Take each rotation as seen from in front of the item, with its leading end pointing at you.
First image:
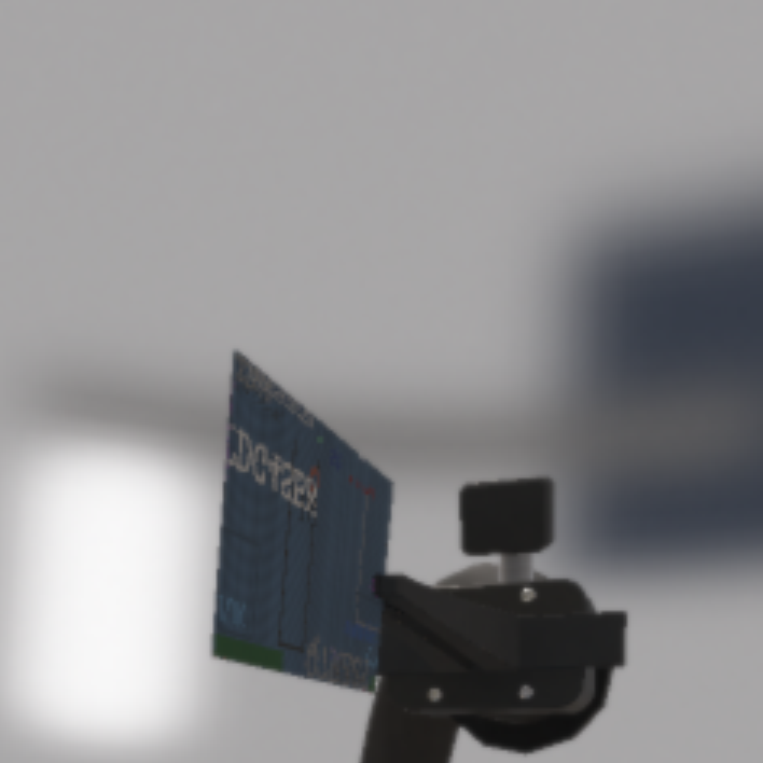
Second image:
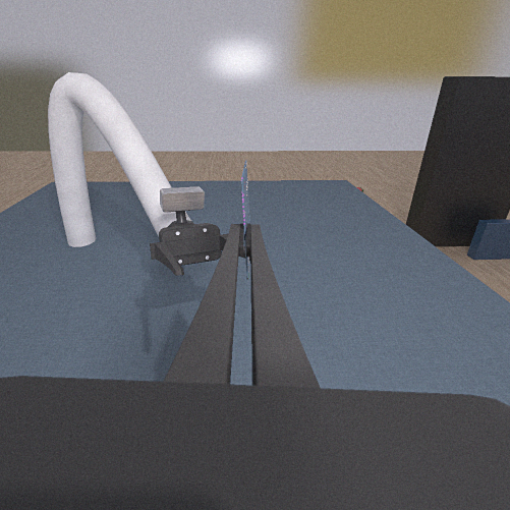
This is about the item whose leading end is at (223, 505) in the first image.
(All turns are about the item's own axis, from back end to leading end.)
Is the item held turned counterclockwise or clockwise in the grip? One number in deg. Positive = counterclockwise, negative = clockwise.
-5

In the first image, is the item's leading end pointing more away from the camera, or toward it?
toward
